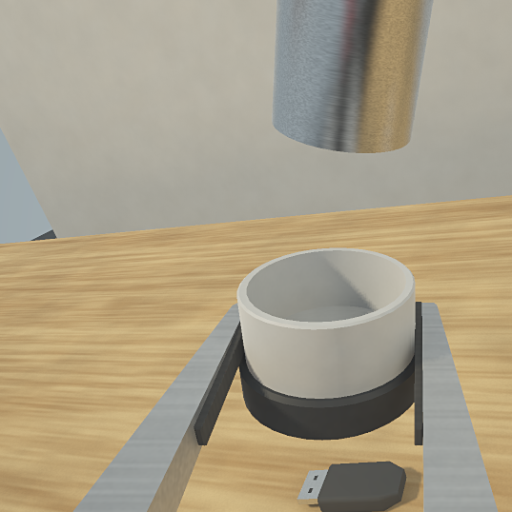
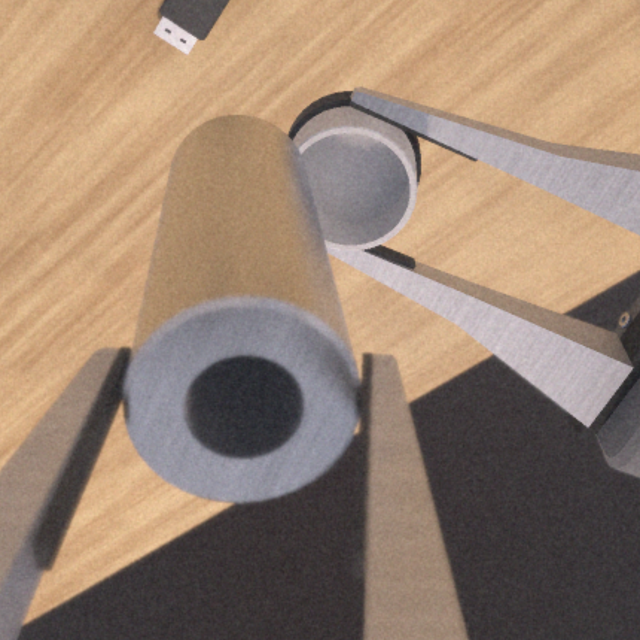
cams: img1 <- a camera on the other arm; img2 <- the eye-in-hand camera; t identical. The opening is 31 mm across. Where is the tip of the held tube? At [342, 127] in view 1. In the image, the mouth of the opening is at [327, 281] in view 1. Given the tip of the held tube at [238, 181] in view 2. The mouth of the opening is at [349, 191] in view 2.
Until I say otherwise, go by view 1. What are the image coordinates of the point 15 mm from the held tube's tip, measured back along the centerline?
[349, 58]
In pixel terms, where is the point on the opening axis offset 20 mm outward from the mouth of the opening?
[320, 184]
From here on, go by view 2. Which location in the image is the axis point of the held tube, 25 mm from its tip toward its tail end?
[239, 218]
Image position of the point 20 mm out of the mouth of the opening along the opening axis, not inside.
[346, 225]
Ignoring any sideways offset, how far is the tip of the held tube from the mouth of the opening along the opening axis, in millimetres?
25 mm
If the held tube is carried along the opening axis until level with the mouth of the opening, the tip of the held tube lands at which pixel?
[253, 142]
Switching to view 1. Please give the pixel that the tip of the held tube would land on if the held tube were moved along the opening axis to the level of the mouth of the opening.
[348, 230]
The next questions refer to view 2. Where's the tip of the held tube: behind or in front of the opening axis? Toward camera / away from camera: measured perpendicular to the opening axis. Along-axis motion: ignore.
in front
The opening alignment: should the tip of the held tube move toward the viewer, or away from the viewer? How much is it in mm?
7 mm away
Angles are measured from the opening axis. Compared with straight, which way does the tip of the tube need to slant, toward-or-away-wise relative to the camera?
Toward the camera
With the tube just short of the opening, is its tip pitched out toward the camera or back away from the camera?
Back away from the camera
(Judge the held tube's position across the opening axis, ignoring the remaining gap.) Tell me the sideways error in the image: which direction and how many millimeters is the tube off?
Left, 26 mm
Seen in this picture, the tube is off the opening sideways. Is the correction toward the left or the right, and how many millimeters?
Toward the right, 26 mm
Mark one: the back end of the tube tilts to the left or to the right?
right
